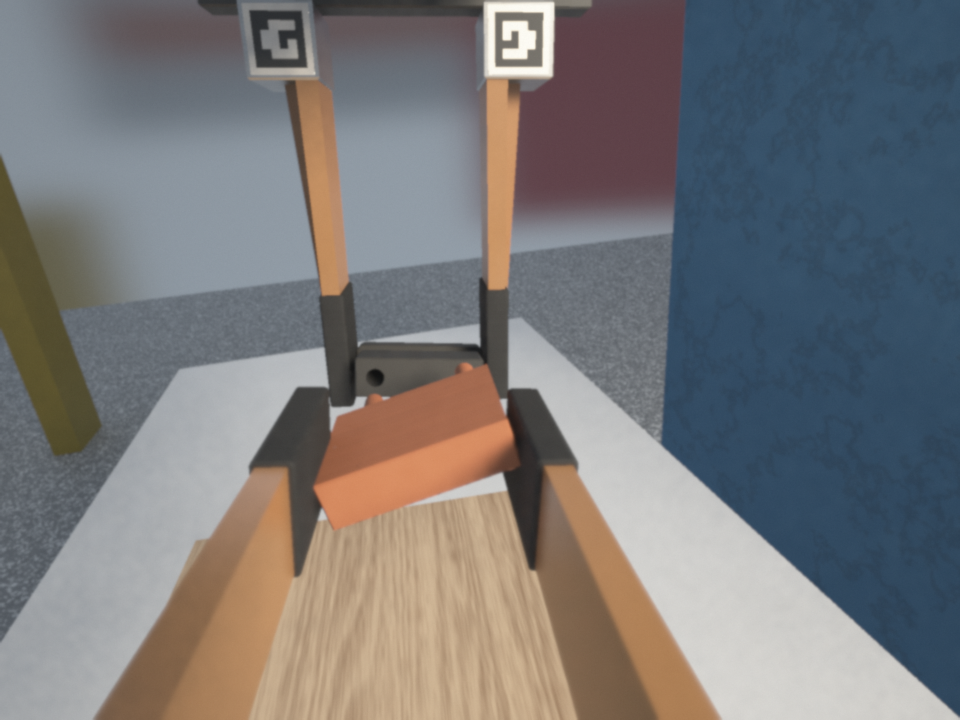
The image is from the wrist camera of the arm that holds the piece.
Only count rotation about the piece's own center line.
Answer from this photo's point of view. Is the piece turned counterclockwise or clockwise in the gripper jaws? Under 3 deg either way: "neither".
Counterclockwise
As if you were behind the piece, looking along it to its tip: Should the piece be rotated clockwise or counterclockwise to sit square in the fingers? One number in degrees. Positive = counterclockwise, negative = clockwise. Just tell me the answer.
-21
